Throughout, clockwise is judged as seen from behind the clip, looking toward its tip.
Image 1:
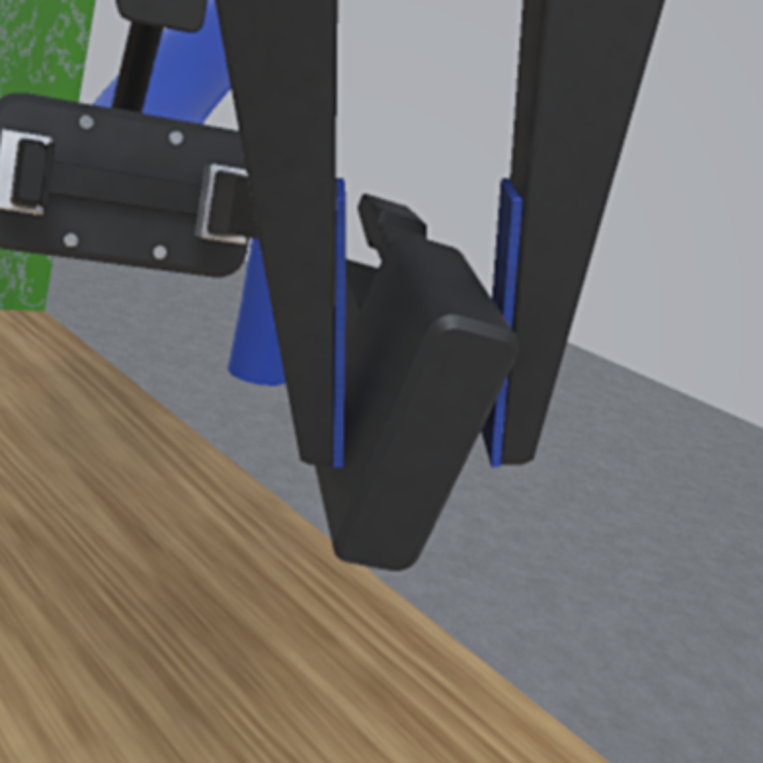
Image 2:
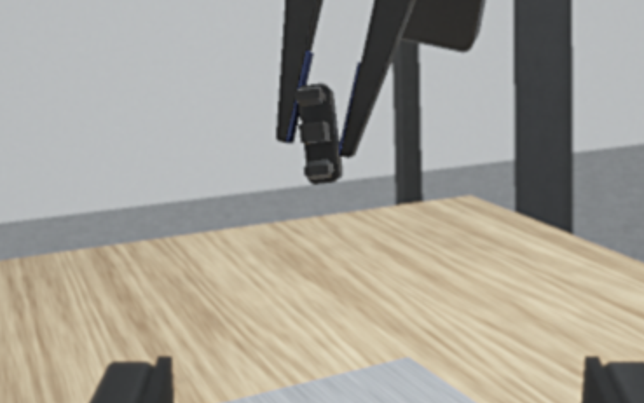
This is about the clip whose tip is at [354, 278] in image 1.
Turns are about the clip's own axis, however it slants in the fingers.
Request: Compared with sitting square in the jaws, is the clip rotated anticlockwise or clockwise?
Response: clockwise
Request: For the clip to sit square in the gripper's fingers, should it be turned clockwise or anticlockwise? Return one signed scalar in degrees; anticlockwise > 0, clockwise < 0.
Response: 20
